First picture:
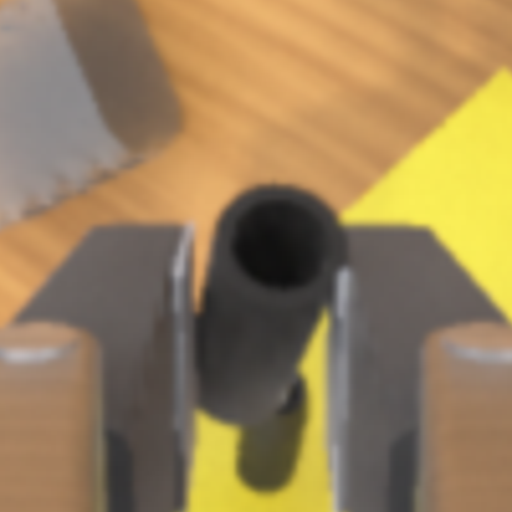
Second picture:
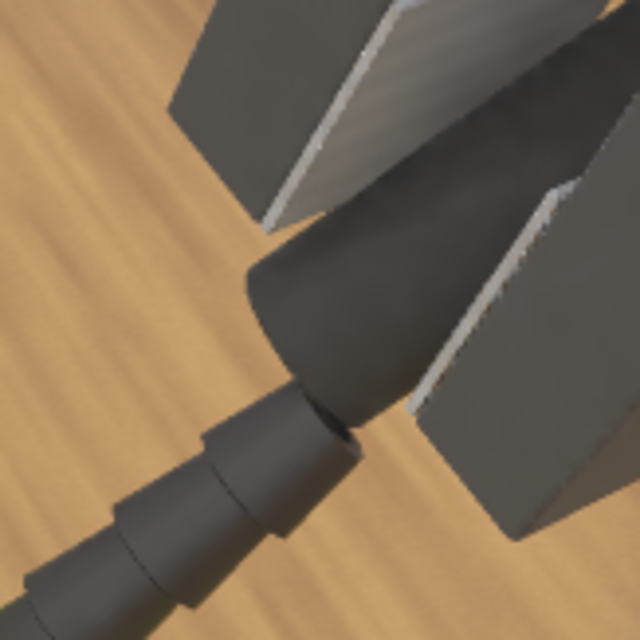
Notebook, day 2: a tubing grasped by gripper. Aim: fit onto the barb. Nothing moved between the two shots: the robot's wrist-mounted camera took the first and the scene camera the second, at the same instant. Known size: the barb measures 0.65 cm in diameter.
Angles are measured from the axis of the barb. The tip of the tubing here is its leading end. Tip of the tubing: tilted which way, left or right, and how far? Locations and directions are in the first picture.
4.6° to the left
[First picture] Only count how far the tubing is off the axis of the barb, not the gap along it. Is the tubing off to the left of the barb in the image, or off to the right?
It's off to the left.
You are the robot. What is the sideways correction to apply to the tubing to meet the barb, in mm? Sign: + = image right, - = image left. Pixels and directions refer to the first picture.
+3.8 mm
